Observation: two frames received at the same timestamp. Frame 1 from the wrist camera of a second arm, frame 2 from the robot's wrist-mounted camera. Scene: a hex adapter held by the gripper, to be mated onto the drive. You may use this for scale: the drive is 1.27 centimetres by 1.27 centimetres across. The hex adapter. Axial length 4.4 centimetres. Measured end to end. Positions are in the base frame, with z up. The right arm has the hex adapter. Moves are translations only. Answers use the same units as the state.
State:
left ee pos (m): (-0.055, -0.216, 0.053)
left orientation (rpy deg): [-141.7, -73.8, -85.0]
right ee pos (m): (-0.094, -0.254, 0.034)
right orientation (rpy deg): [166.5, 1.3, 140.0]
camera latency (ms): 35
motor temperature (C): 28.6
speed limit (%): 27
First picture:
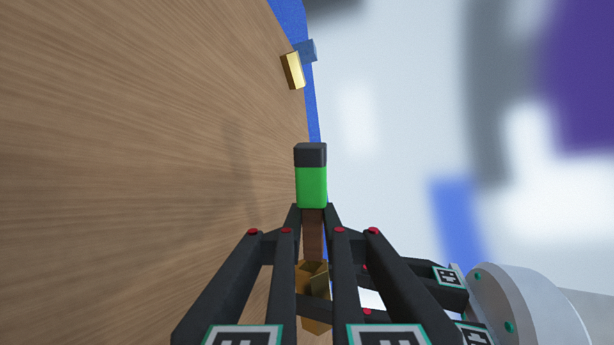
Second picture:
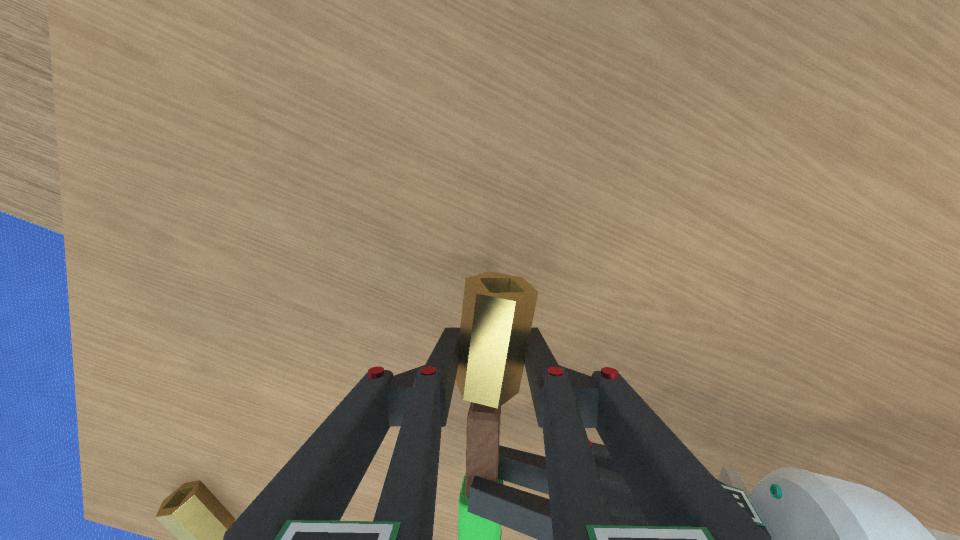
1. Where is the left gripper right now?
(-0.055, -0.216, 0.053)
